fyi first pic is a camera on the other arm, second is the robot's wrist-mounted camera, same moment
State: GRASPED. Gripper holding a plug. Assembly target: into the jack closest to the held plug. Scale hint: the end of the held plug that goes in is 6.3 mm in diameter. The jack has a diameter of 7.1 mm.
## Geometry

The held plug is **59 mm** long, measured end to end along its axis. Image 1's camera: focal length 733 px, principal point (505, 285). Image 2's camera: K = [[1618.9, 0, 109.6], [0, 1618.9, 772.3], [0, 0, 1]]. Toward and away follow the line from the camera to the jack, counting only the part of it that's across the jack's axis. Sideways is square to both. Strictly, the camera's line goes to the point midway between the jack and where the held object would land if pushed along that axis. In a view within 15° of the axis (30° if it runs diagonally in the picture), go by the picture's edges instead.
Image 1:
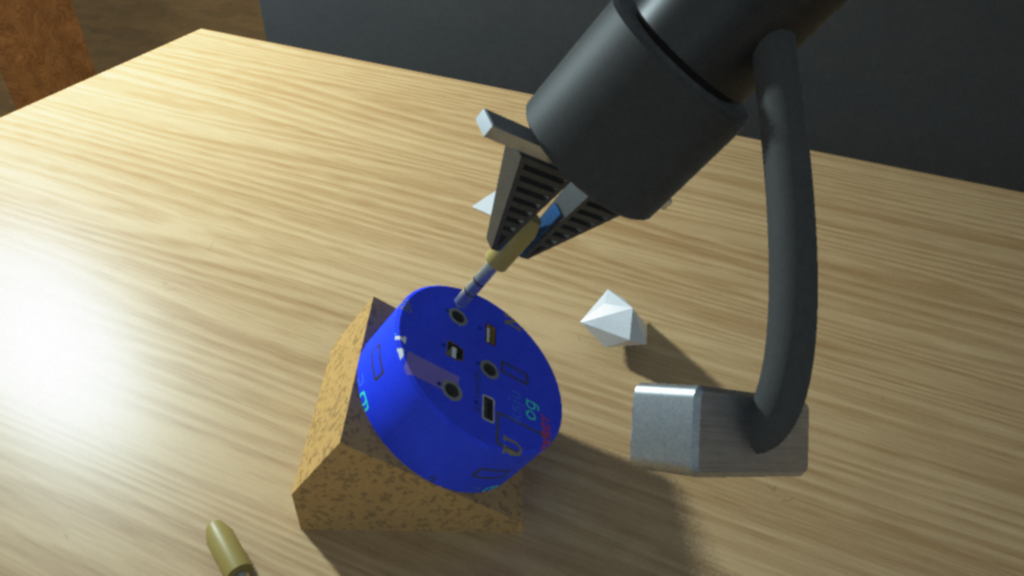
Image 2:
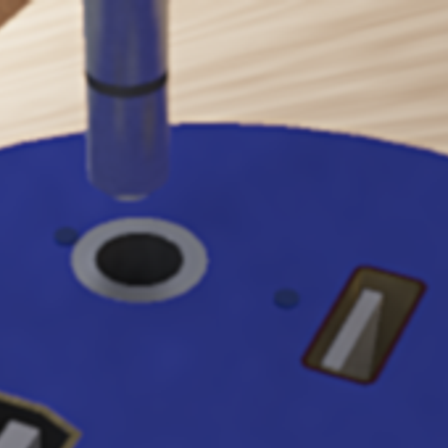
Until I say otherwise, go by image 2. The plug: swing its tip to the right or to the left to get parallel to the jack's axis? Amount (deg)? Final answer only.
1 degree left

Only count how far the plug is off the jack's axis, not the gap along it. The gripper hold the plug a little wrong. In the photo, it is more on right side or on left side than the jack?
Left side

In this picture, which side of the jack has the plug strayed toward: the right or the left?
It has strayed toward the left.

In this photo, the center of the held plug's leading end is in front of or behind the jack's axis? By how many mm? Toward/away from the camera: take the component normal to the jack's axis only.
4.0 mm behind

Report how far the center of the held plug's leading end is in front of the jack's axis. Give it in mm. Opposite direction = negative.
-4.0
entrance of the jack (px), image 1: (458, 316)
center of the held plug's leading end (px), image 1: (459, 304)
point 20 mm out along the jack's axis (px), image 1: (483, 289)
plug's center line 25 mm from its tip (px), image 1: (489, 269)
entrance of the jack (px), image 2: (139, 259)
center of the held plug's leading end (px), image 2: (128, 183)
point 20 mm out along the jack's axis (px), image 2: (142, 12)
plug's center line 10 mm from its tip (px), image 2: (126, 61)
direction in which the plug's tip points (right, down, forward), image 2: [0.02, 0.60, 0.80]
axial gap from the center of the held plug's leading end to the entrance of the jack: 4.0 mm
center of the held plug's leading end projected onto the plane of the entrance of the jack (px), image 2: (128, 228)
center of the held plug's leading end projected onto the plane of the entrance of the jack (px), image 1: (454, 309)
